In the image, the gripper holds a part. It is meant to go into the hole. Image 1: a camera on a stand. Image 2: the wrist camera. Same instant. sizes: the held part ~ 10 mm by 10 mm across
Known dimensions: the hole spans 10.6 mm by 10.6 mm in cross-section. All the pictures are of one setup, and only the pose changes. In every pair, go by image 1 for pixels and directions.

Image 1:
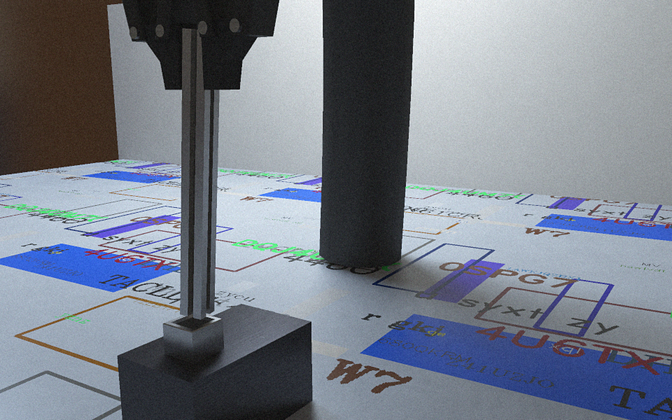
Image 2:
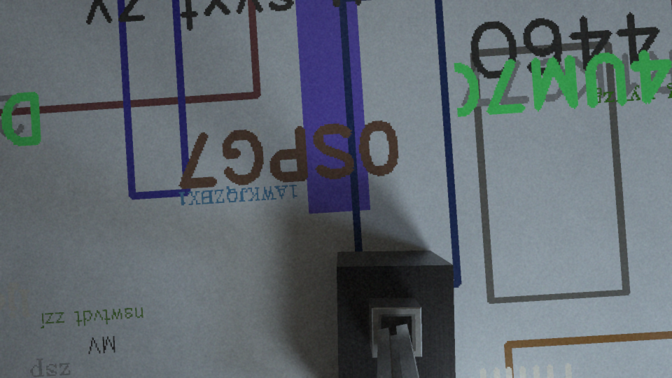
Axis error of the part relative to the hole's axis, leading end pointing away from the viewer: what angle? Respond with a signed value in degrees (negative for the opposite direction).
4.0
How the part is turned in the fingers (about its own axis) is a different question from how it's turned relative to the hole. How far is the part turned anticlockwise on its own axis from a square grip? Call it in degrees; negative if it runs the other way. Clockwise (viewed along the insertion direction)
12.7
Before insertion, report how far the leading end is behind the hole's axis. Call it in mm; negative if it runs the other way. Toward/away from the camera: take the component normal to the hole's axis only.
0.6
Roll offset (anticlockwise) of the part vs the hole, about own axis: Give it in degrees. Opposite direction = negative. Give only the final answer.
12.7
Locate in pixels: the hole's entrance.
(192, 320)

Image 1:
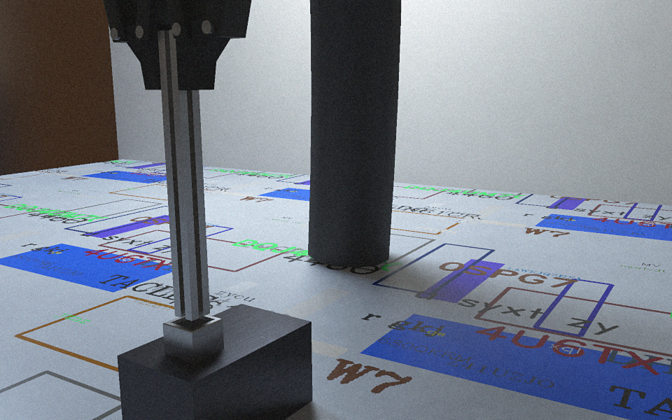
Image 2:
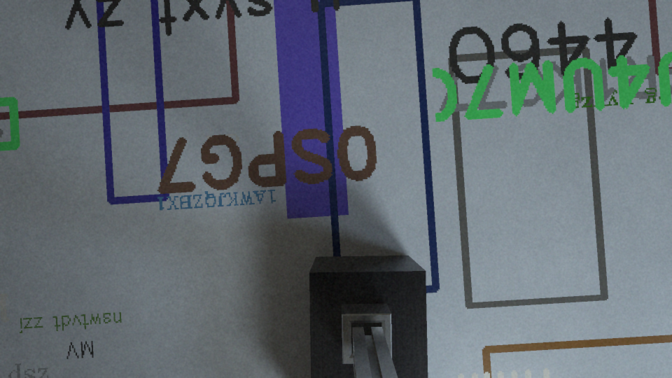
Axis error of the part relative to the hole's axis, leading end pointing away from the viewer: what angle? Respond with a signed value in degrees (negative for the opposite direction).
0.0
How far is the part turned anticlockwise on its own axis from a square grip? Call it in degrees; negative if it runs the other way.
0.0
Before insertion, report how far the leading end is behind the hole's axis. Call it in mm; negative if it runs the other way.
0.0
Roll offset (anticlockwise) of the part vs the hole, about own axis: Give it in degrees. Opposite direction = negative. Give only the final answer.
0.0
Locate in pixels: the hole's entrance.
(192, 320)

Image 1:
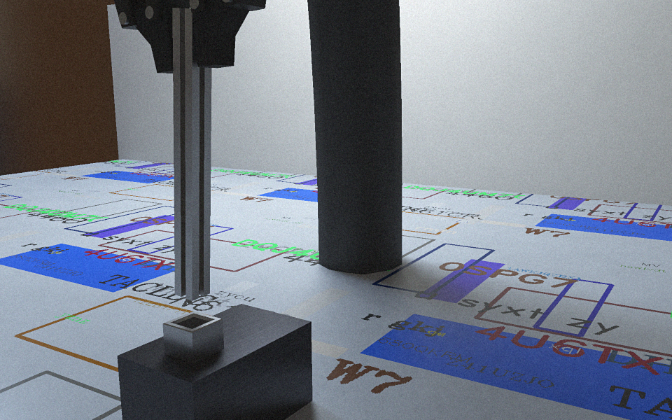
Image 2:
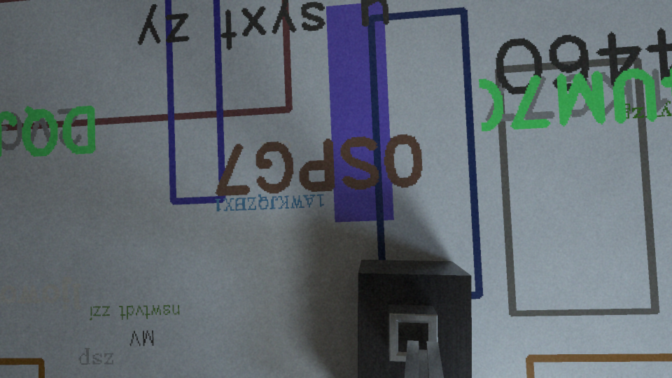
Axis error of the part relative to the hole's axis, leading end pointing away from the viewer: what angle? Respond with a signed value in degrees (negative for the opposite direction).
5.3
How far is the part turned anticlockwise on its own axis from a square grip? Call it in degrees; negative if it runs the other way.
-0.3
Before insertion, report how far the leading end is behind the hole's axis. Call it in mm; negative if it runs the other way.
3.3
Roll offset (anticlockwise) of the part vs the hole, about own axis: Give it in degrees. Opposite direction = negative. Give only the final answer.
1.3
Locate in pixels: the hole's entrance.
(192, 320)
